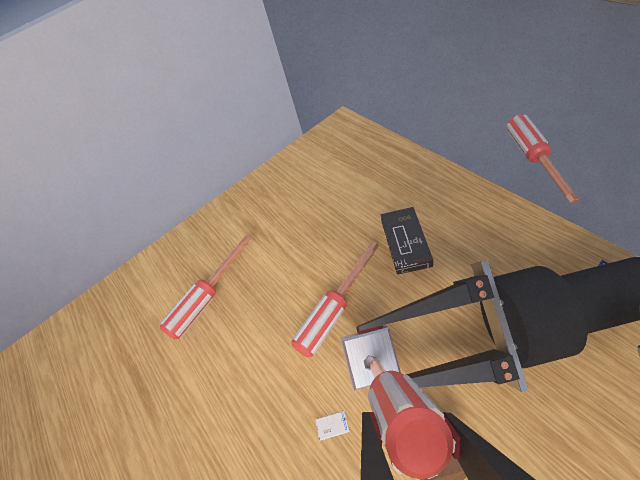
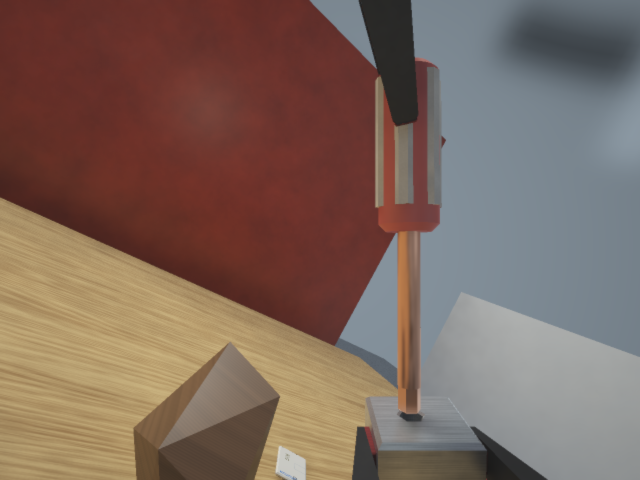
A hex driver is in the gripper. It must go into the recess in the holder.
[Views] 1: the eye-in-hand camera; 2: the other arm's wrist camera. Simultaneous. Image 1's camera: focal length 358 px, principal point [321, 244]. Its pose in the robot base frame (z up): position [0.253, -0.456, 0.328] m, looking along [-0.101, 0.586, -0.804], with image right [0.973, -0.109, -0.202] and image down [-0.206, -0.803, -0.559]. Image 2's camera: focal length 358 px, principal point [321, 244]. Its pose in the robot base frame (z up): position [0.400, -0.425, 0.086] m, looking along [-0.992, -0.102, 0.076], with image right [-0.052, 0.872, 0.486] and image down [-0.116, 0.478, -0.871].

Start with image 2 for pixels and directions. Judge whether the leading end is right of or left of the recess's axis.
left
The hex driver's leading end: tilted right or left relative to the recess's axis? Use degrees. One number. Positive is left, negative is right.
-1
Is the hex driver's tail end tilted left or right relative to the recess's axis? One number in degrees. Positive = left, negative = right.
+1
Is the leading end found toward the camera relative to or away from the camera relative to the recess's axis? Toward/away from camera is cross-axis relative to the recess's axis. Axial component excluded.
toward
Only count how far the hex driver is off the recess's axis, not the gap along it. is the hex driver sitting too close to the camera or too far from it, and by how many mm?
too close to the camera, 2.5 mm
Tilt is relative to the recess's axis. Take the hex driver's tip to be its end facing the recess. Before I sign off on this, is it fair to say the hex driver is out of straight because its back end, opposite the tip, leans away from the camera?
Yes
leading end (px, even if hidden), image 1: [375, 364]
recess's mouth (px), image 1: [370, 363]
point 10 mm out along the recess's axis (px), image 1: [373, 365]
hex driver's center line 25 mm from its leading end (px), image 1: [379, 372]
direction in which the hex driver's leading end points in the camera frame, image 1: [0.03, 0.12, 0.99]
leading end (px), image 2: [409, 410]
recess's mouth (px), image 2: [410, 414]
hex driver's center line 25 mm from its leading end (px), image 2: [409, 348]
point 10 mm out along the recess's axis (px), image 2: [411, 390]
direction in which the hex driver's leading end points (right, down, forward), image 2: [0.00, 1.00, -0.02]
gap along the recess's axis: 3.1 mm
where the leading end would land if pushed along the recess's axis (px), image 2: [409, 417]
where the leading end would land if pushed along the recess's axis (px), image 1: [374, 363]
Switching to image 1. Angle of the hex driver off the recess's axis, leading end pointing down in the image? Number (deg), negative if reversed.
-1
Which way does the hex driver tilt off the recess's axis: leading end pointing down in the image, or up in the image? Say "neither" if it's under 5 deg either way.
neither
